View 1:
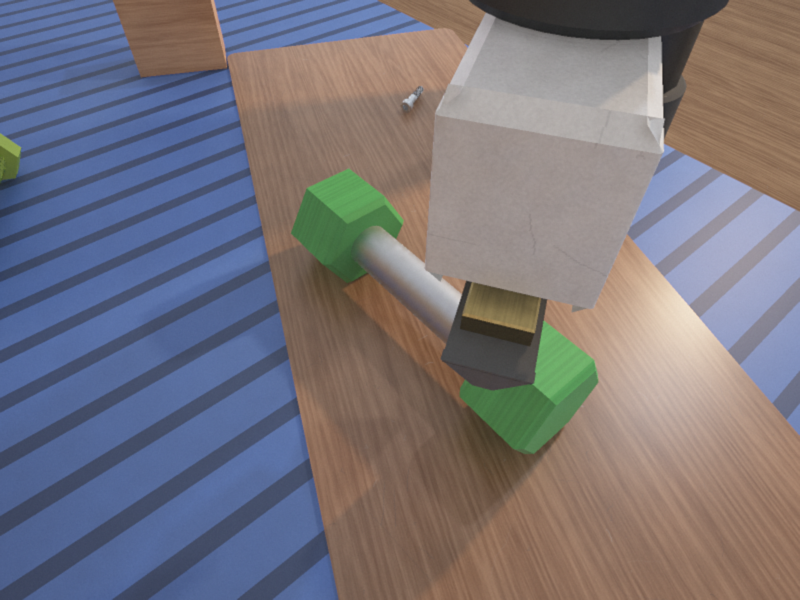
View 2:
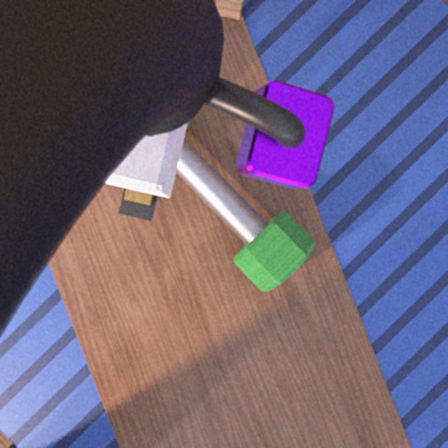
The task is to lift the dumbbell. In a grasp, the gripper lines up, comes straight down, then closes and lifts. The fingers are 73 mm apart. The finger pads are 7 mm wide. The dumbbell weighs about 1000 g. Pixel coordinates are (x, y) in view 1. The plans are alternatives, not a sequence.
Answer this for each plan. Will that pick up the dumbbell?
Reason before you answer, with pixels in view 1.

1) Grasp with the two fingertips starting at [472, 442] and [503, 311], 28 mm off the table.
Way in: clear.
The fingers overlap it by 22 mm from their tips.
They meet a corner or a slope.
That's too steep for friction to hold.
Answer: No.

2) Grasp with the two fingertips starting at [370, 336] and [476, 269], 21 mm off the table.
Way in: clear.
The fingers overlap it by 16 mm from their tips.
Width at the pads: 23 mm
Once gripped, the pads press on it head-on.
Weight: about 1000 g
Center of mass: [427, 296], 1 mm horizontally from the middle of where it's gripped
The pads can hold that.
Answer: Yes.

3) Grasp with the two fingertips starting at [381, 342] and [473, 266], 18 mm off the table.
Way in: clear.
The fingers overlap it by 19 mm from their tips.
Width at the pads: 24 mm
Once gripped, the pads press on it about 5° from head-on.
Weight: about 1000 g
Center of mass: [427, 296], 1 mm horizontally from the middle of where it's gripped
The pads can hold that.
Answer: Yes.
